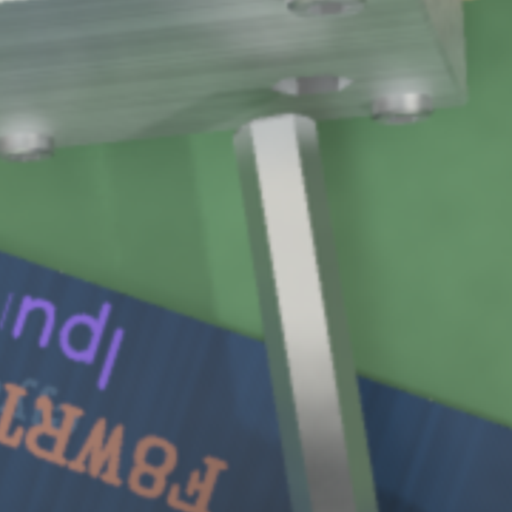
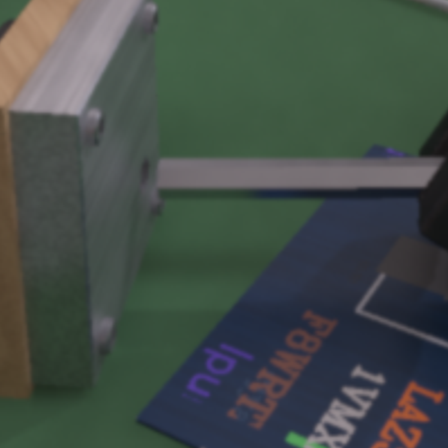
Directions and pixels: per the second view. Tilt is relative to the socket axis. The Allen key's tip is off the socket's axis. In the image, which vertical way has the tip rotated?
Down

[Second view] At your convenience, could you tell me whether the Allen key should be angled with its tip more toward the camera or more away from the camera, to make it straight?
Away

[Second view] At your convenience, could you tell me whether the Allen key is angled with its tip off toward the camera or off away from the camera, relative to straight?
Toward

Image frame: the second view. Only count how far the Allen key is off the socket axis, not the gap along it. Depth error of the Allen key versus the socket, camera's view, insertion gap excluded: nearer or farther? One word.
nearer
